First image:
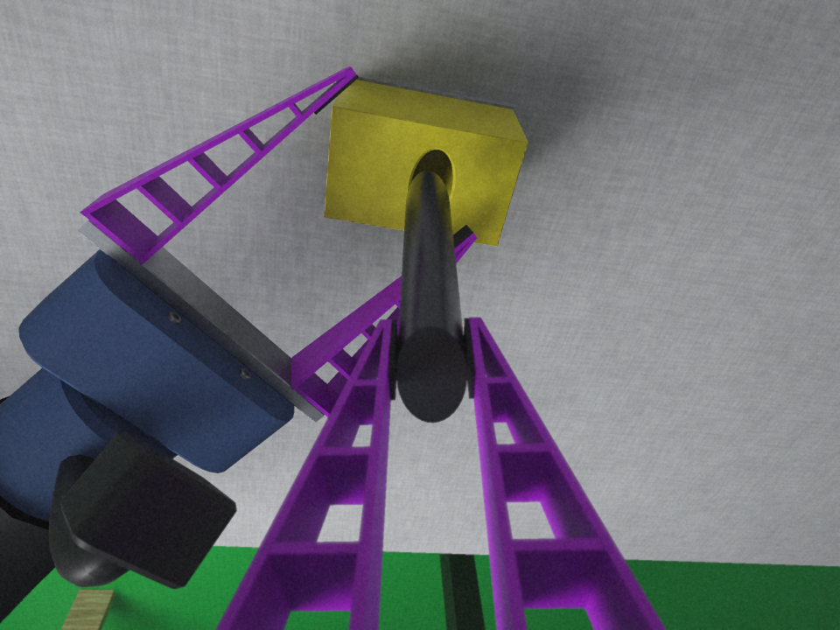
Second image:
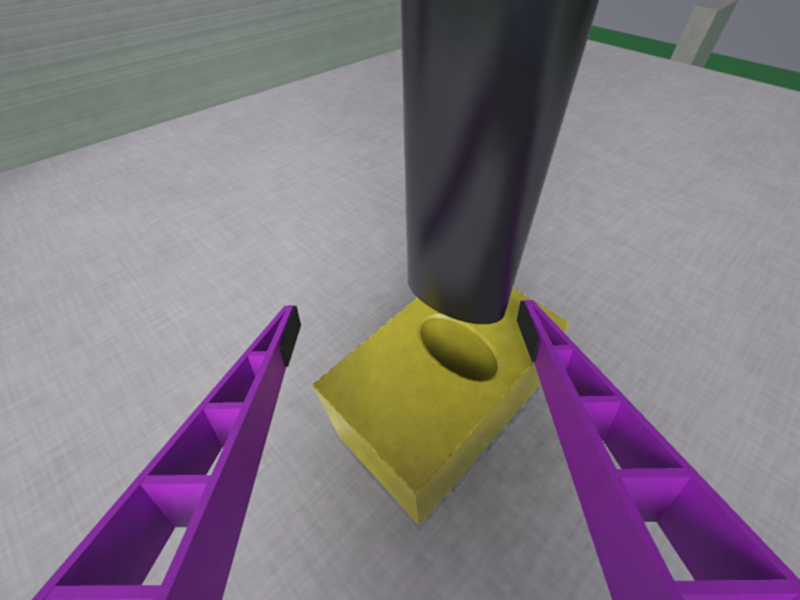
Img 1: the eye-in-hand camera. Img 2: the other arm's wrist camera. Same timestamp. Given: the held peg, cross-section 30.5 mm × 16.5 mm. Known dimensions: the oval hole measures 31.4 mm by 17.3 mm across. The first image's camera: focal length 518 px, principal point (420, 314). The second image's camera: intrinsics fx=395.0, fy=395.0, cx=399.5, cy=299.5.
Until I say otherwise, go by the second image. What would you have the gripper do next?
Twist the held peg 12° clockwise, as seen from its back end. Shift the held peg 2.4 mm right. Then guide it straight in.
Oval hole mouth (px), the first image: (431, 187)
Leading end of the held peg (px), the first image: (427, 210)
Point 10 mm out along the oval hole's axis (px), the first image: (431, 196)
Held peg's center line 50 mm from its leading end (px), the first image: (429, 284)
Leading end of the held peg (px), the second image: (454, 293)
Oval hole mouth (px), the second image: (457, 346)
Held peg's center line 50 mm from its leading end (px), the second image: (475, 124)
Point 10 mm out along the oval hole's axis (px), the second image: (459, 329)
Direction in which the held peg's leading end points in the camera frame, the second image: [0.03, 0.62, 0.78]
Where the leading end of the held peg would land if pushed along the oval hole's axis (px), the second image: (450, 345)
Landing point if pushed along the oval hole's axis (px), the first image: (428, 182)
